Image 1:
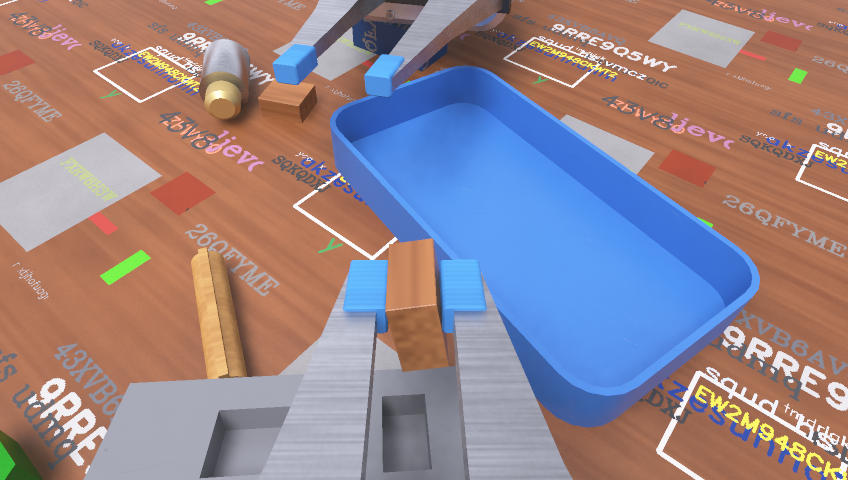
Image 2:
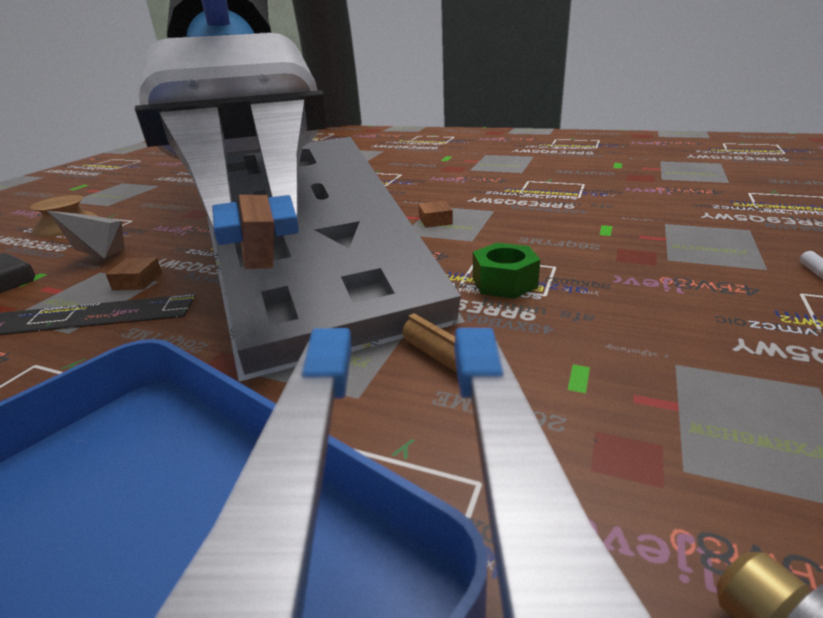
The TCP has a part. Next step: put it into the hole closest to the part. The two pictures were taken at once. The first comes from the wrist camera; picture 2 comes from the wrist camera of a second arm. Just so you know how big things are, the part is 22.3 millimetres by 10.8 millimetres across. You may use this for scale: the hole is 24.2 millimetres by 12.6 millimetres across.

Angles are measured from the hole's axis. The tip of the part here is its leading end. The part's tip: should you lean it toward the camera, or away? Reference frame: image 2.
away
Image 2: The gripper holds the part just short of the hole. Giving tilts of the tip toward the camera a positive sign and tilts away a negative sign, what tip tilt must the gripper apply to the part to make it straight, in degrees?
-4°
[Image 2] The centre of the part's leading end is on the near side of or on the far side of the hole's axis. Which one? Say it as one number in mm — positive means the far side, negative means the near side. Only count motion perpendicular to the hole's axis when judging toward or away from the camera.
-4.1
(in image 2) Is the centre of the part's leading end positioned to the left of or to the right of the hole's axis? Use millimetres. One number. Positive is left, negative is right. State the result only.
5.2
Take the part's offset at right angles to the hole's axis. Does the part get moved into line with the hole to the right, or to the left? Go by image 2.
right
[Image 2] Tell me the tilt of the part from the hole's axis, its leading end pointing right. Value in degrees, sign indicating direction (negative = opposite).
-10
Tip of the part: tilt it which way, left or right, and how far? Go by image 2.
10° to the right
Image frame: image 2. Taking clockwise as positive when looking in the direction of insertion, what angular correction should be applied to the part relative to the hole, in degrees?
-4°
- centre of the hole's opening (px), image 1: (405, 430)
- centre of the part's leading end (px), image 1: (424, 333)
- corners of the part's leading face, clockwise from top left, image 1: (403, 303), (444, 298), (449, 367), (402, 372)
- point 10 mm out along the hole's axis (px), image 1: (404, 406)
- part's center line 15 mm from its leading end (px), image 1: (414, 289)
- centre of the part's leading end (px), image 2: (256, 253)
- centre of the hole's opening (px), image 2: (279, 304)
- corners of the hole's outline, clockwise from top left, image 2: (260, 291), (287, 285), (299, 318), (270, 325)
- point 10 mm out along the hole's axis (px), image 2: (276, 288)
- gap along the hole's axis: 32.7 mm
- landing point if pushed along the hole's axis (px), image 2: (268, 312)
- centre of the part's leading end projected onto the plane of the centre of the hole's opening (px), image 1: (423, 417)
